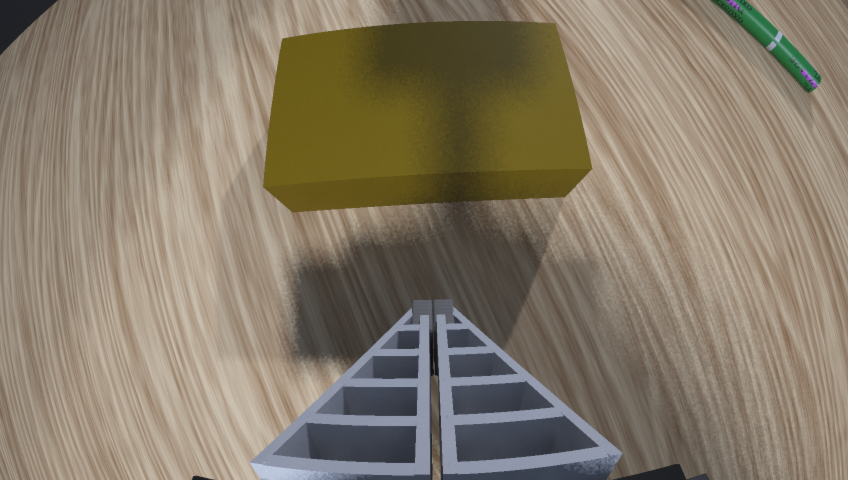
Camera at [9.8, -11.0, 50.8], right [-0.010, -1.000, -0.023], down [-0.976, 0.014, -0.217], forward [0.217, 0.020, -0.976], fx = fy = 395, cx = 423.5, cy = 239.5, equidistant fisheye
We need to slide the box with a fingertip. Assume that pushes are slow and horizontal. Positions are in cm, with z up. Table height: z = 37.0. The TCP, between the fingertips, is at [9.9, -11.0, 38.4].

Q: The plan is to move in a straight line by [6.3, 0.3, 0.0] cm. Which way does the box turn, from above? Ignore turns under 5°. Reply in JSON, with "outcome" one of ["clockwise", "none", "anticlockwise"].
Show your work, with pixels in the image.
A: The push goes from [432, 322] to [421, 137].
In the image, it goes mostly up.
The center of mass is at [423, 110].
The push's line passes through the center of mass.
Pushing up, through the center of mass, slides it with almost no turn.
Answer: {"outcome": "none"}

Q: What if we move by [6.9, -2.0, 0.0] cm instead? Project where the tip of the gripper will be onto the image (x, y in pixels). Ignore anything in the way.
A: [485, 123]

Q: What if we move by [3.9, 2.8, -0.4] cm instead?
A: [350, 208]

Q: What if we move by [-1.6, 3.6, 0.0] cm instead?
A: [321, 370]
